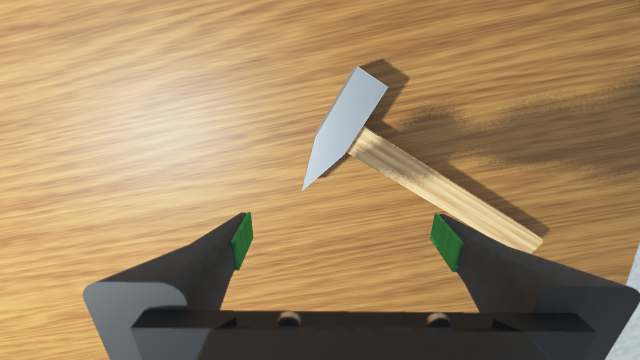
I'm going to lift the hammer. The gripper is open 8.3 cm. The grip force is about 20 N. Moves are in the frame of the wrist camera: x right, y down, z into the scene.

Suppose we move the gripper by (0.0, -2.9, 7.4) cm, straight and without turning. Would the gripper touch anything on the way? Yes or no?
Yes

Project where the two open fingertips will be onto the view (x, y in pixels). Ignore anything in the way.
(279, 169) and (388, 170)

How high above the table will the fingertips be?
0.4 cm
